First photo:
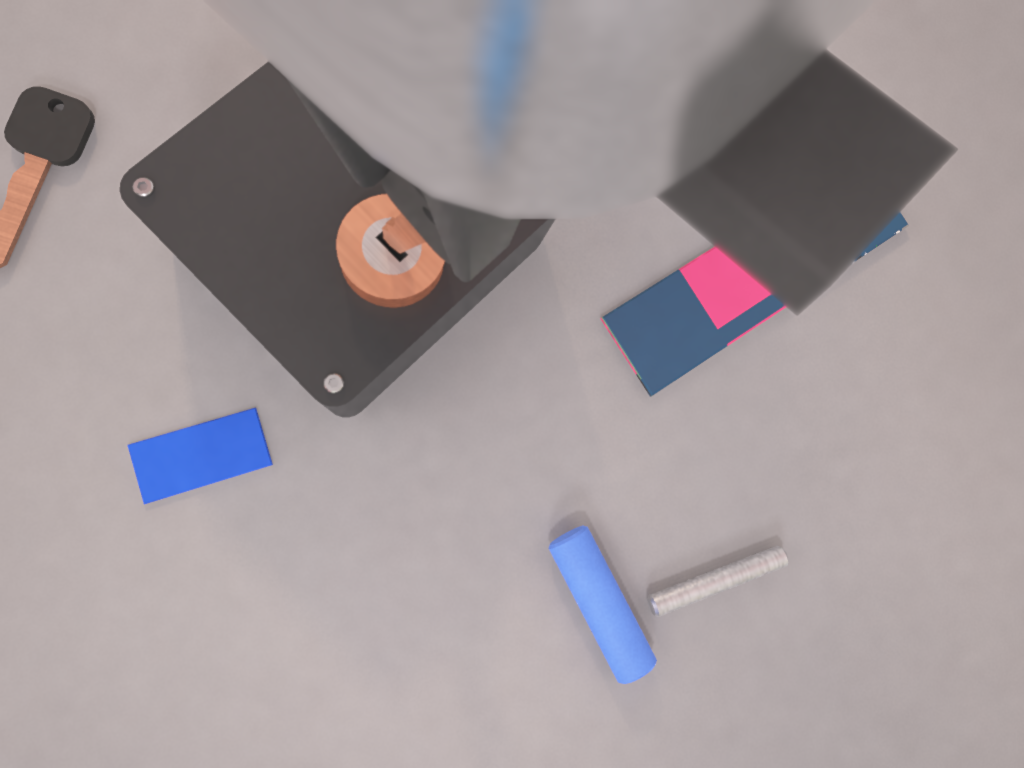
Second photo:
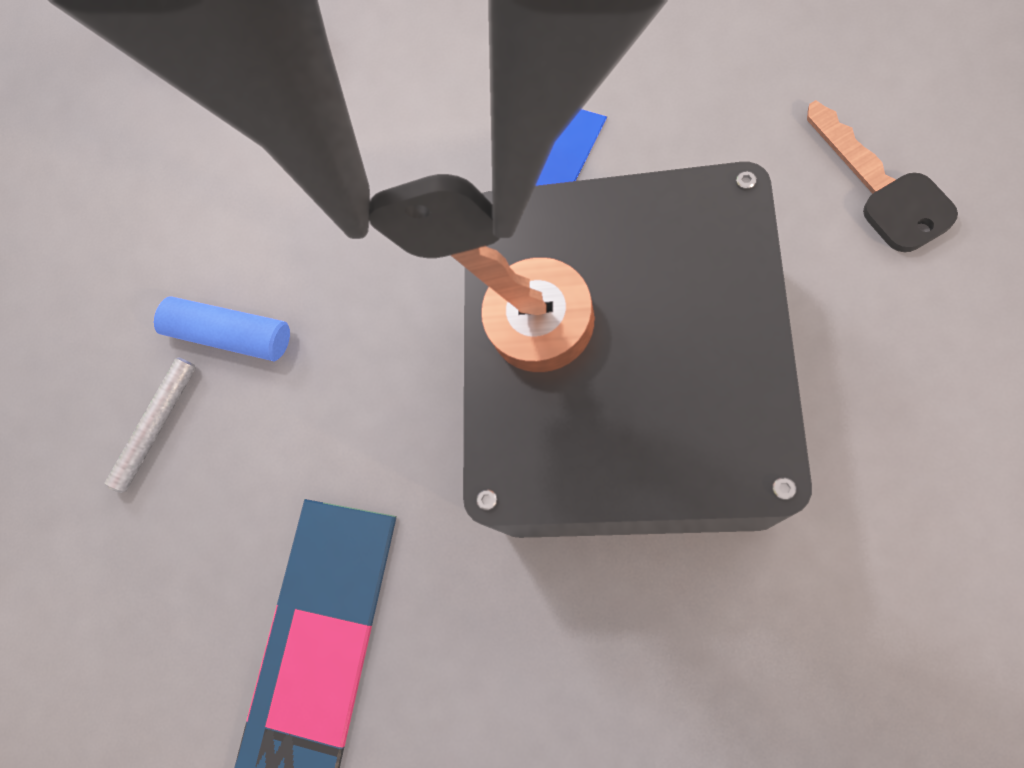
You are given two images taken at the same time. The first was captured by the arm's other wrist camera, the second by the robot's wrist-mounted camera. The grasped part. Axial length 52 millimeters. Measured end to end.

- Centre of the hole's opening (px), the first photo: [391, 246]
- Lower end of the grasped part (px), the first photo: [390, 239]
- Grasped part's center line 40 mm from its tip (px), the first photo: [427, 216]
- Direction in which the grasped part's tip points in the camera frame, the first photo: [-0.32, -0.10, 0.94]
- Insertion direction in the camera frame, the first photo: [-0.15, 0.12, 0.98]
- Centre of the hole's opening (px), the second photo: [535, 308]
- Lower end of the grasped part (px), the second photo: [541, 310]
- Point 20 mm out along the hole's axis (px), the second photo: [519, 268]
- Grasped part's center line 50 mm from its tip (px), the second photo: [410, 196]
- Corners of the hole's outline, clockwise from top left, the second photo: [518, 304], [553, 300], [553, 312], [518, 315]
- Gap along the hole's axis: 0.5 mm
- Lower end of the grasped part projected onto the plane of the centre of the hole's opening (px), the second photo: [541, 310]
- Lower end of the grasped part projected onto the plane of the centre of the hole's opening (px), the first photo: [390, 239]
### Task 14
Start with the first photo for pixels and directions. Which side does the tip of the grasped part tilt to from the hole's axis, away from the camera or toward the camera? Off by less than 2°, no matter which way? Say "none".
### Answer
Away
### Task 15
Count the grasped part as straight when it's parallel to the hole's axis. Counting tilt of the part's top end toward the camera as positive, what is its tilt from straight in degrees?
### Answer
13°
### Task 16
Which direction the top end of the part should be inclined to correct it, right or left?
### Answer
It should be inclined to the left.
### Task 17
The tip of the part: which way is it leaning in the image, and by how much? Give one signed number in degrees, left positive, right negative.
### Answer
9°
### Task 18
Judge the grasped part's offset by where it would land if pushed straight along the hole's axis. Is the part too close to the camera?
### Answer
No.
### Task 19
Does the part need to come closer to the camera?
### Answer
Yes.
